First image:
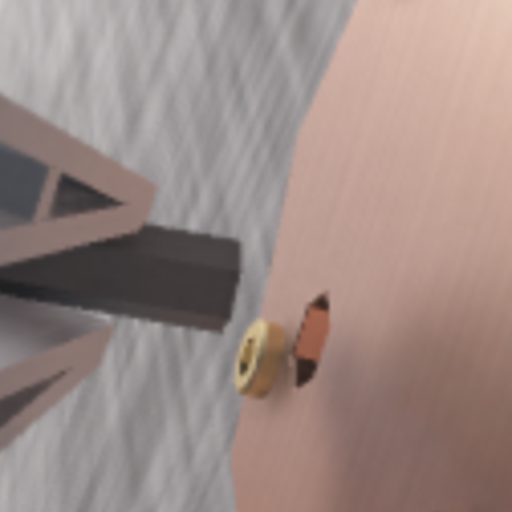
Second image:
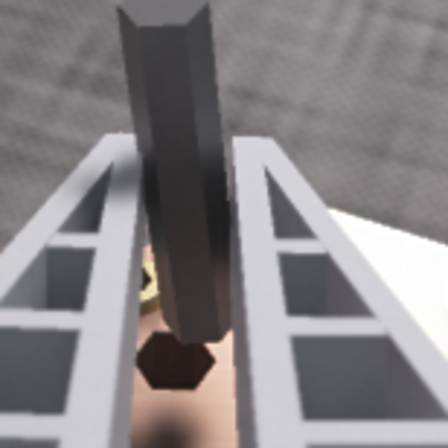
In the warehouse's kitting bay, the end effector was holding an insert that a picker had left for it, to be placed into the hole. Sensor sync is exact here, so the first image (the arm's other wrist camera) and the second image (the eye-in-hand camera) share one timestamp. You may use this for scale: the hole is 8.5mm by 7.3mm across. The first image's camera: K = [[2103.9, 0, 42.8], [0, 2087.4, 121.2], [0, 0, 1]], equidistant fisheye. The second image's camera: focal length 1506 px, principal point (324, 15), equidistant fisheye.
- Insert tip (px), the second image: (201, 319)
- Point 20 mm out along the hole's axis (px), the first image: (74, 277)
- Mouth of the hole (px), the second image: (174, 360)
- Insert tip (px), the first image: (231, 287)
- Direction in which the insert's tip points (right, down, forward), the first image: [0.98, 0.18, 0.04]
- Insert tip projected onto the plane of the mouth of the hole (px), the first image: (322, 311)
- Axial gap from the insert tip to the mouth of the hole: 7.8 mm
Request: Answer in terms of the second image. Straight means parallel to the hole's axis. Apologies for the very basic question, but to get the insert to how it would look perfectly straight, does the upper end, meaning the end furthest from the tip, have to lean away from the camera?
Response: No
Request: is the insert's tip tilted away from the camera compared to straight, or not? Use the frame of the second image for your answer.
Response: no
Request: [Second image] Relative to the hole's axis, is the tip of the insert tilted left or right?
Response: Right
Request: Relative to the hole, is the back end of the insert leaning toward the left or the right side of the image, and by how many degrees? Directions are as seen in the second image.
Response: Toward the left side, 6 degrees
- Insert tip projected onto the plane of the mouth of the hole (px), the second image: (200, 365)
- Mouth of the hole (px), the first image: (310, 341)
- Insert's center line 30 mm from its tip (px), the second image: (171, 76)
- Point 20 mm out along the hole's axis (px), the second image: (175, 232)
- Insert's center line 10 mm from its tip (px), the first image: (107, 265)
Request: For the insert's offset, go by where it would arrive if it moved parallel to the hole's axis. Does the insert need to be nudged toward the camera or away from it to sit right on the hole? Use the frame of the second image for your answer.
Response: Away from it
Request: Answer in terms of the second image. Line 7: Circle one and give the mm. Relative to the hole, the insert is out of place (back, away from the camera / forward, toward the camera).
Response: Forward, toward the camera, 0.6 mm
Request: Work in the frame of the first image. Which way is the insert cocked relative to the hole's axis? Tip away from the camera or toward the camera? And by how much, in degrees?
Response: Toward, 7°
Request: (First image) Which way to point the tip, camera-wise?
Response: Away from the camera.
